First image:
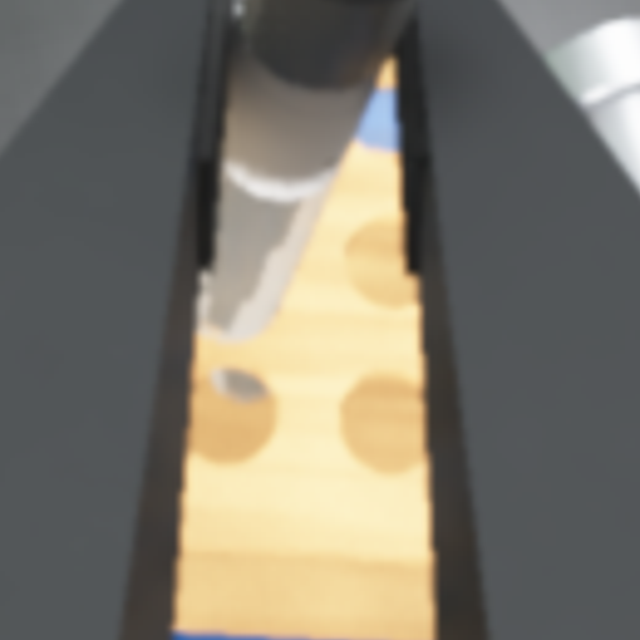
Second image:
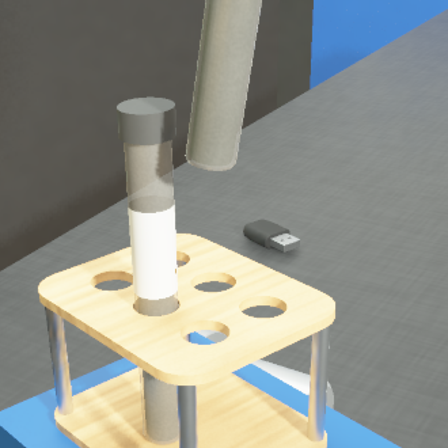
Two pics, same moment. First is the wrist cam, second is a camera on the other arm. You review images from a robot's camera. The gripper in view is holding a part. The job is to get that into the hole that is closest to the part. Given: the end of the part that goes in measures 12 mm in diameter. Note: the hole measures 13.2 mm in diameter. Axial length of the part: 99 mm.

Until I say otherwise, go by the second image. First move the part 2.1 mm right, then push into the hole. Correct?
No. That move goes the wrong way. Tilt the part's tail end 9° left, pivoting on its tip. Shift the part 2.1 mm left. Then guide it straight in.
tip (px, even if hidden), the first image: (229, 287)
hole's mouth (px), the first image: (228, 411)
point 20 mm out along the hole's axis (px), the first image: (223, 357)
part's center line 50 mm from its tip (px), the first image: (283, 125)
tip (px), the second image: (210, 162)
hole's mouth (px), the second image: (205, 332)
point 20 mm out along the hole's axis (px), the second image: (203, 262)
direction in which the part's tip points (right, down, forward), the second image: [-0.11, 0.84, 0.54]
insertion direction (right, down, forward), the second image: [0.04, 0.84, 0.55]
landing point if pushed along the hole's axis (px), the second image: (213, 332)
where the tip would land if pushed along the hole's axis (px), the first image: (239, 422)
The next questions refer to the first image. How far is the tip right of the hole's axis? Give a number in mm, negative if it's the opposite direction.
1.3
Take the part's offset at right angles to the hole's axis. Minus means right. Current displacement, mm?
-1.3 mm
